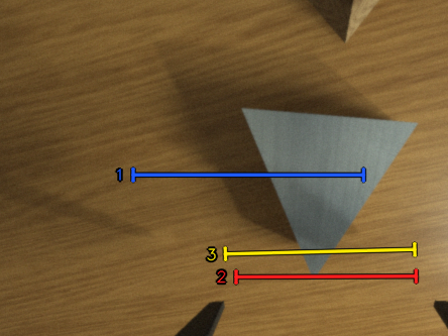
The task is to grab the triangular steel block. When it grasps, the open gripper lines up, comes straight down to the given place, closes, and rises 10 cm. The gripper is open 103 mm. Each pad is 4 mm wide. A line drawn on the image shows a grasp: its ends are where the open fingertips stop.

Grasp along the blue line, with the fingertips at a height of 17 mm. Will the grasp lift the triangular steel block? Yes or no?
No
